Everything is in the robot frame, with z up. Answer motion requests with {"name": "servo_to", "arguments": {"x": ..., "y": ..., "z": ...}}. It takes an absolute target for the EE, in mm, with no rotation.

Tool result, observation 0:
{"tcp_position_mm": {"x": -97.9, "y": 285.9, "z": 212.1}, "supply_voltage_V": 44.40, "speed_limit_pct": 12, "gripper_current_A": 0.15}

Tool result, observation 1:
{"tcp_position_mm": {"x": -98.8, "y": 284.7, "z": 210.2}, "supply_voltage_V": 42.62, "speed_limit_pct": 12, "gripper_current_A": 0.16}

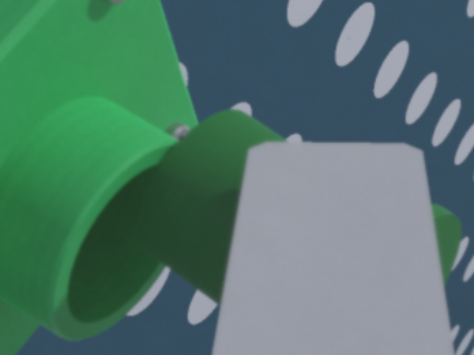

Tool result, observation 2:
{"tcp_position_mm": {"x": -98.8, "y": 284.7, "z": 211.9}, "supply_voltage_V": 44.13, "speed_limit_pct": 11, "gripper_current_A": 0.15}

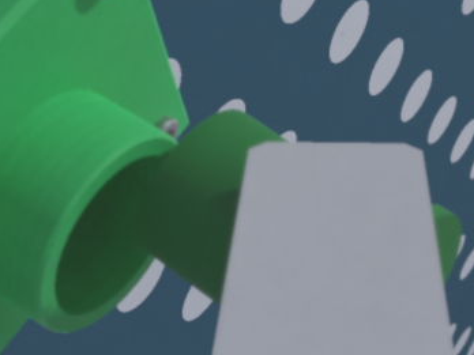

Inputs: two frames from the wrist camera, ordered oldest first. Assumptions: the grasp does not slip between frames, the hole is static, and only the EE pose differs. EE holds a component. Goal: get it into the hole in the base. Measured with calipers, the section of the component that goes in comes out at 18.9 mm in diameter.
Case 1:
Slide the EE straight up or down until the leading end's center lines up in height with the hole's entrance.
{"name": "servo_to", "arguments": {"x": -98.8, "y": 284.7, "z": 209.2}}
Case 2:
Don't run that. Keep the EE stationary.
{"name": "servo_to", "arguments": {"x": -98.8, "y": 284.7, "z": 211.9}}
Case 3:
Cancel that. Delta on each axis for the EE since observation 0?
{"x": -0.9, "y": -1.2, "z": -0.2}
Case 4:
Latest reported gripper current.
0.15 A
